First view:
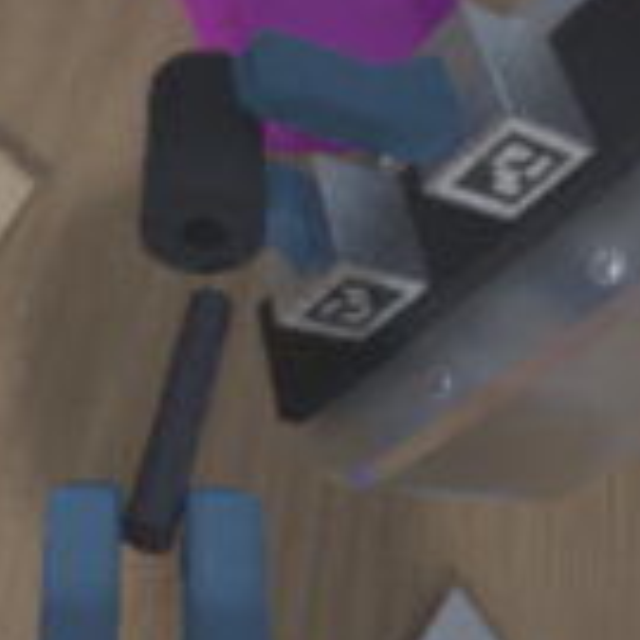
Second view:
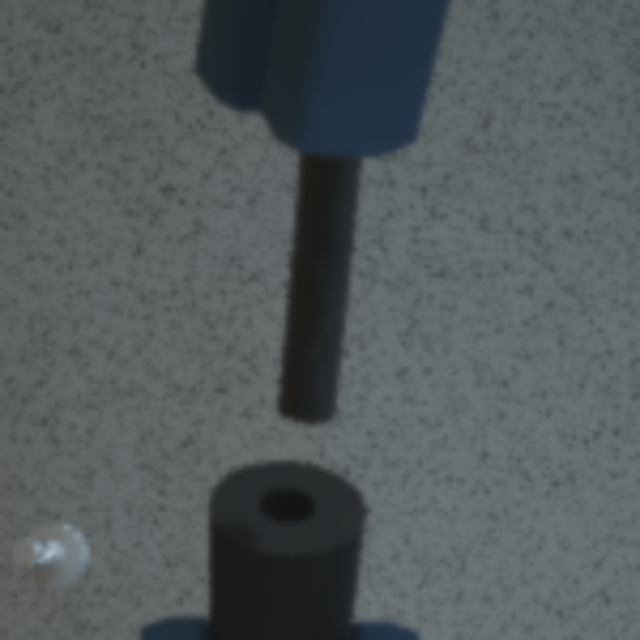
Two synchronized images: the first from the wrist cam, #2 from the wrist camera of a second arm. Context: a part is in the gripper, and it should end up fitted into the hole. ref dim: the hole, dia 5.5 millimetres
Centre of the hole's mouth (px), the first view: x=202, y=234
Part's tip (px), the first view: x=210, y=305
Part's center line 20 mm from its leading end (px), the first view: x=171, y=447
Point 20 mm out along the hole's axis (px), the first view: x=197, y=381
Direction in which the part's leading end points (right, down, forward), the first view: [0.25, -0.76, 0.60]
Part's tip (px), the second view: x=306, y=413
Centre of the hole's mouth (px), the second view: x=287, y=505
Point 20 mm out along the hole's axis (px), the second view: x=298, y=313
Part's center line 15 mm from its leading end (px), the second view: x=322, y=245
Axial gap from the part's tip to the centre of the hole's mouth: 10.6 mm
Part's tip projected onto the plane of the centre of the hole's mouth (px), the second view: x=300, y=509
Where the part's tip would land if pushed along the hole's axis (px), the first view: x=212, y=230
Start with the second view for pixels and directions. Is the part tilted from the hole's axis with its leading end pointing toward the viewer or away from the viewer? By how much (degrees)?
13° toward
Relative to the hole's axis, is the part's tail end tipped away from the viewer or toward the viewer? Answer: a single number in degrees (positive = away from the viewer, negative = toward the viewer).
13
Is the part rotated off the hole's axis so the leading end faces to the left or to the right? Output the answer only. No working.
Left
